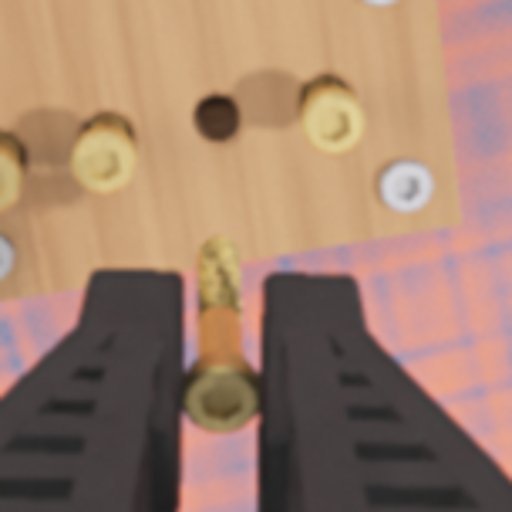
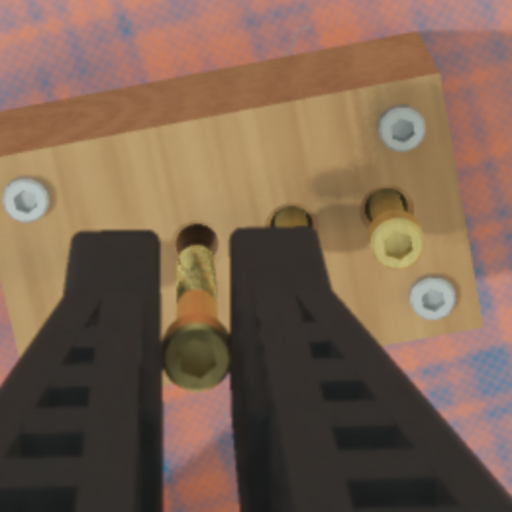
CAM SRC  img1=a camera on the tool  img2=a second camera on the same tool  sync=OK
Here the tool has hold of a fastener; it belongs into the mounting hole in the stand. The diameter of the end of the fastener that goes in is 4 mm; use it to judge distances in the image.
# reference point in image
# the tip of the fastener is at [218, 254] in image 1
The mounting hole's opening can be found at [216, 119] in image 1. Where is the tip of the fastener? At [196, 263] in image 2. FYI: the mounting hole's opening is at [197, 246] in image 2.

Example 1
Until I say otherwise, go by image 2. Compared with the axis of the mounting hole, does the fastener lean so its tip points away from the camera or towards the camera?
away
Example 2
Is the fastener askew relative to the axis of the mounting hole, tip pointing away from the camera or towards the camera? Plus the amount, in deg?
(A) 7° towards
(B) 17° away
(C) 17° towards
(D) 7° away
D
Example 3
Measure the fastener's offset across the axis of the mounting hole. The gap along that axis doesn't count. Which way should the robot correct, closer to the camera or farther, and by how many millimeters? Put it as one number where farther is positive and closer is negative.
+7.5 mm
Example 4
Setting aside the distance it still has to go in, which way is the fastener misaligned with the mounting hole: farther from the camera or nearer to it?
Nearer
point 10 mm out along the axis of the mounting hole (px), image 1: [218, 143]
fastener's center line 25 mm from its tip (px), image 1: [221, 383]
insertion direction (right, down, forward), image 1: [-0.03, -0.40, 0.92]
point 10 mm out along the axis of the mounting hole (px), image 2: [196, 280]
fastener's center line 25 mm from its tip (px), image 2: [196, 346]
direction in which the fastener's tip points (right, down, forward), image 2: [0.00, -0.11, 0.99]
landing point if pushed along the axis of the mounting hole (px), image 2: [197, 187]
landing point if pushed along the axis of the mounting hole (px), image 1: [214, 190]
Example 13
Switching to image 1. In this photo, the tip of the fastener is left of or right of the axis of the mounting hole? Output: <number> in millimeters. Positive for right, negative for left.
-0.3
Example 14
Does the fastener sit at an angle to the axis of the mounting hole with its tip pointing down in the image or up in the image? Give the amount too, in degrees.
up, 7°
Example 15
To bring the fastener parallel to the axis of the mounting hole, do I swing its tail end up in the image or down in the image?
up
